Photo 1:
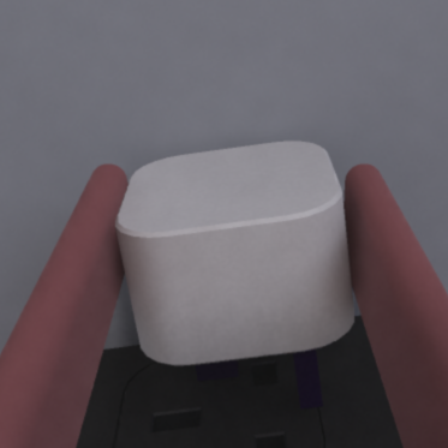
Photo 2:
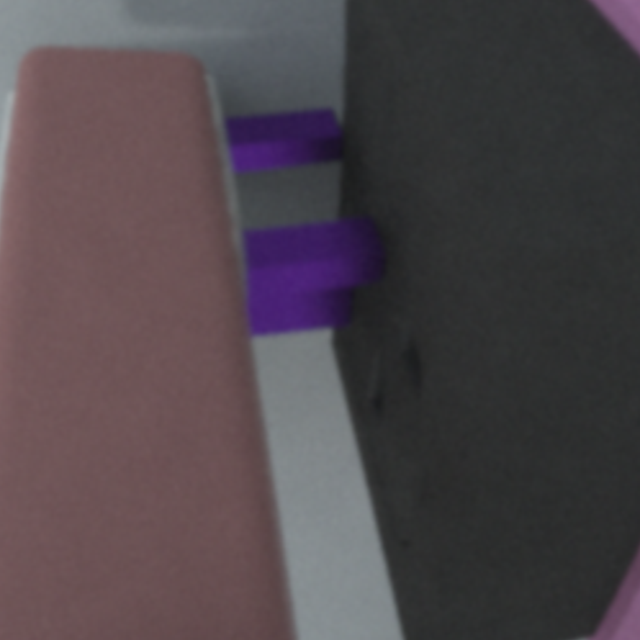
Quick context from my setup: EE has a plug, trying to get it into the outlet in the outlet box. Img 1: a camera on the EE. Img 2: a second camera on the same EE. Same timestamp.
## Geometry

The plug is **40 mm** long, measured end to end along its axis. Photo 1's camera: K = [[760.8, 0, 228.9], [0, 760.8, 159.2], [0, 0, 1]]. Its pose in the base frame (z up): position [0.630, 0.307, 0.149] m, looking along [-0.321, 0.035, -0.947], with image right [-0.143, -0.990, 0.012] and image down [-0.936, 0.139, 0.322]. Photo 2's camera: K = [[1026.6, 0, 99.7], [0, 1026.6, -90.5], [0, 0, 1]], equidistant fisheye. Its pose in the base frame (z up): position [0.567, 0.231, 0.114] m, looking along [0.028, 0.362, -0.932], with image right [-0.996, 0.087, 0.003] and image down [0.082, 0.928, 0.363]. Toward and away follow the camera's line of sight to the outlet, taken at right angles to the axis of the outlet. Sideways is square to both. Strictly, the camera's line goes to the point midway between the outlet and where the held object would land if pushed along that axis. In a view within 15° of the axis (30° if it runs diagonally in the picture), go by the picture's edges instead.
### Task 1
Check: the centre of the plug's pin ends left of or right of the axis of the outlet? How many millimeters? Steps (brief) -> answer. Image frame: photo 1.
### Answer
Leading end at (256, 370), outlet at (216, 414)
Gap along the axis ≈ 1.8 mm
Pushed straight in, it lands at (257, 377)
Its miss has a component of 46.8 px right
Scale that way ≈ 5.23 px/mm
Offset = 46.8 / 5.23 = 8.9 mm
Final answer: right, 8.9 mm

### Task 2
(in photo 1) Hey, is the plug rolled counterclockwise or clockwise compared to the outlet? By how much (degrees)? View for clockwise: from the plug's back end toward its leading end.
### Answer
clockwise, 1°

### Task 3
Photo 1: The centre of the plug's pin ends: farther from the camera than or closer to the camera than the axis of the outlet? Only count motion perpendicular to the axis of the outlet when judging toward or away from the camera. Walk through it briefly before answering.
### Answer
Photo 1: leading end at (256, 370), outlet at (216, 414)
Photo 2: leading end at (354, 248), outlet at (382, 348)
Let g be the gap along the axis, d the offset away from photo 1's camera, and s the offset to the right in photo 1
s ≈ 8.9 mm
In photo 1 it looks 6.6 mm out along the axis: 0.8 g + 0.6 d - 0.02 s = 6.6
In photo 2 it looks -12.6 mm across the axis (down is positive): -0.68 d - 0.74 s = -12.6
Solving: g = 1.8 mm, d = 8.8 mm
Final answer: farther

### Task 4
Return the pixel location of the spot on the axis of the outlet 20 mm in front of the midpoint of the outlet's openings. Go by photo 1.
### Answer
(199, 320)

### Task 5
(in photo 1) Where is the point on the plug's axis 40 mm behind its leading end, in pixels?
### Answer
(227, 181)

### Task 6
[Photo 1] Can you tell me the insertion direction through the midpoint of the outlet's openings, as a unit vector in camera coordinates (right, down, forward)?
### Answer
[0.14, 0.94, 0.32]

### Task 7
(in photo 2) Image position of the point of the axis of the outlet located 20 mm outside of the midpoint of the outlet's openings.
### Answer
(213, 368)

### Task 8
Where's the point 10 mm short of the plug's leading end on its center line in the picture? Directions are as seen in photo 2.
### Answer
(273, 257)

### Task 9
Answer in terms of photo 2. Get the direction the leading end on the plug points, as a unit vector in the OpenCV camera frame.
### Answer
[1.00, -0.08, -0.03]

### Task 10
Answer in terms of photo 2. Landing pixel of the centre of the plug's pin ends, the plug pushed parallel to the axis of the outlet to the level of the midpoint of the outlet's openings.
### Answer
(369, 246)
